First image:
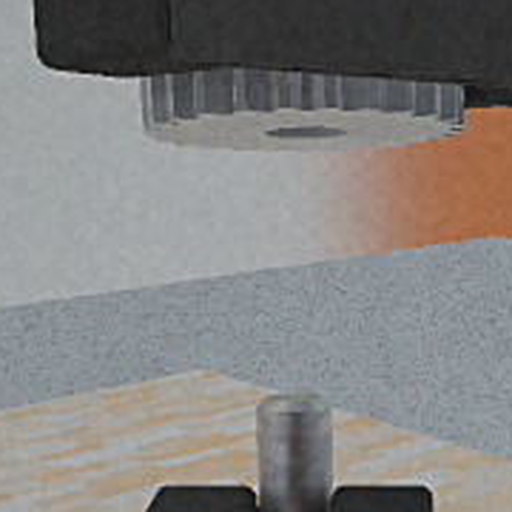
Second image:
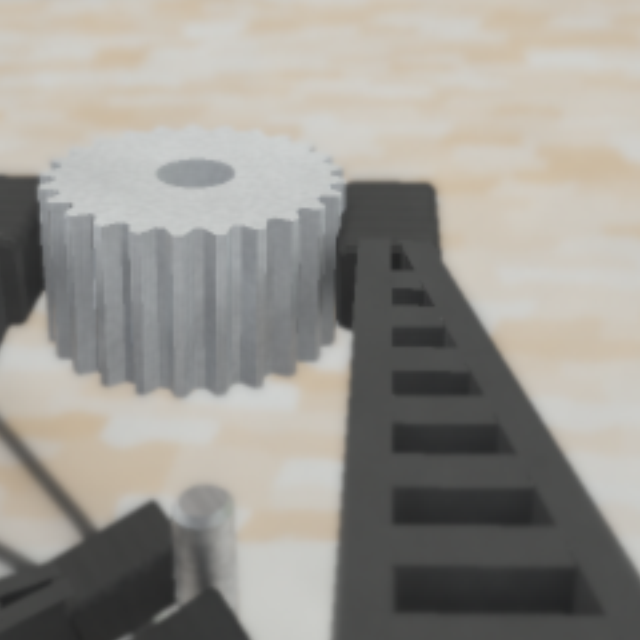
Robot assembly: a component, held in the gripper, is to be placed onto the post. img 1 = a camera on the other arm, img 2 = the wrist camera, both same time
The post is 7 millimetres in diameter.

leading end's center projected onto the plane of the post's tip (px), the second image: x=208, y=510
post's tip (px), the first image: x=293, y=397
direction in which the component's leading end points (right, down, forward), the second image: [-0.05, 0.94, 0.34]
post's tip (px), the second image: x=202, y=499
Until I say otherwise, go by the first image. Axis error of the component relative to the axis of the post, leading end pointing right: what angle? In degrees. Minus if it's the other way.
1
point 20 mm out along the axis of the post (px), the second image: x=193, y=342
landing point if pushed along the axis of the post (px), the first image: x=313, y=397
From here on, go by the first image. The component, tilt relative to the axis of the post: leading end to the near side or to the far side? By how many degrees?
4 deg to the near side
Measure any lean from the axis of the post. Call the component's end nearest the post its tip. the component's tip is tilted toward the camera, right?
yes
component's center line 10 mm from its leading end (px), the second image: x=196, y=226
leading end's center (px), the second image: x=197, y=319
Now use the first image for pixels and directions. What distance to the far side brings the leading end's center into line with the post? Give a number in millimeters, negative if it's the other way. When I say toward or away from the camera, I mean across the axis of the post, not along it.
0.5
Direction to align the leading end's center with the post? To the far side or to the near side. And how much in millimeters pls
0.5 mm to the far side
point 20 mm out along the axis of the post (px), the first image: x=287, y=176
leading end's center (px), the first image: x=306, y=132
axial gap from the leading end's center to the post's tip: 23.8 mm
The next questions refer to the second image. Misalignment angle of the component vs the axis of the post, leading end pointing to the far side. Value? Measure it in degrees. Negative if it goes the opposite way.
-3
